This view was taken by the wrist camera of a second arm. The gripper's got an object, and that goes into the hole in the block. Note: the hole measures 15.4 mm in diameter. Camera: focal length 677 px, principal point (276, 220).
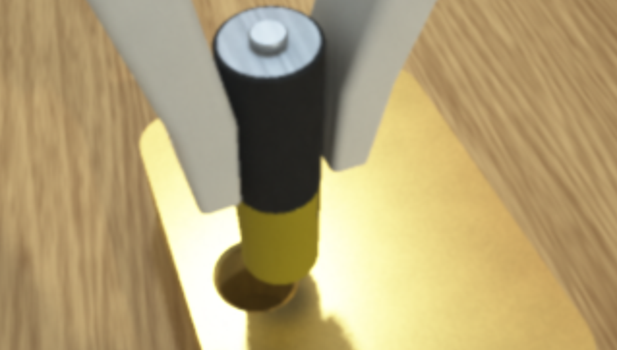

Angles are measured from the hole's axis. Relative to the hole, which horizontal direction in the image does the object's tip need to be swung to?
Left
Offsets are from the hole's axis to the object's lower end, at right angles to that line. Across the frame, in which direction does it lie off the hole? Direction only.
right
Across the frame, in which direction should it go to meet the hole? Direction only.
left
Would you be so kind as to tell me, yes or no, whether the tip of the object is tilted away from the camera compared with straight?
Yes
